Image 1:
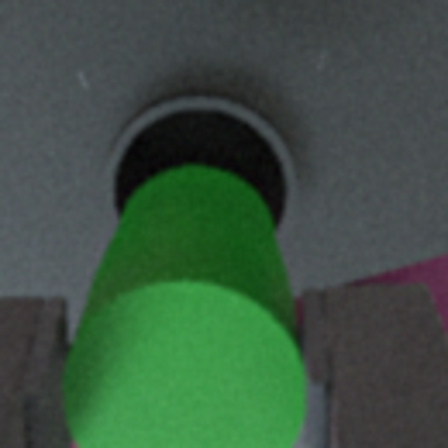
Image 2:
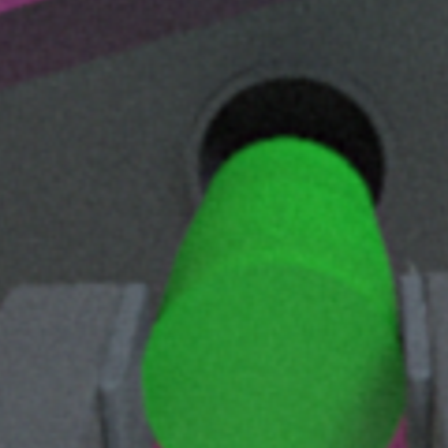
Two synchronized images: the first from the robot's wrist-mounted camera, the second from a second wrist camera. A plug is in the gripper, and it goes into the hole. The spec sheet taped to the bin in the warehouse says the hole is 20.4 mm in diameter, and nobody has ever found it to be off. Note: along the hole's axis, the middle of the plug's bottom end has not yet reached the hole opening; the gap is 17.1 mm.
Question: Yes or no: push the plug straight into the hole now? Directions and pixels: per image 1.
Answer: Yes. It's lined up and straight, so slide it straight in.
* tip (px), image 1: (196, 242)
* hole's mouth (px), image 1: (200, 192)
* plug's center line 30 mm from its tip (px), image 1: (187, 353)
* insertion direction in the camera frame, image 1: [-0.01, -0.41, 0.91]
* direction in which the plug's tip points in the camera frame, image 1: [-0.01, -0.41, 0.91]
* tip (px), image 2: (287, 221)
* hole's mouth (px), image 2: (291, 168)
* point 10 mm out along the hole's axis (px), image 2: (289, 198)
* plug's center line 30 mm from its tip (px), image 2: (277, 341)
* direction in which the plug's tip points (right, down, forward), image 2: [-0.01, -0.41, 0.91]
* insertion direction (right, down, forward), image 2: [-0.01, -0.41, 0.91]
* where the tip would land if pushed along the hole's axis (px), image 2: (291, 168)
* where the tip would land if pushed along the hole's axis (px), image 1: (200, 192)
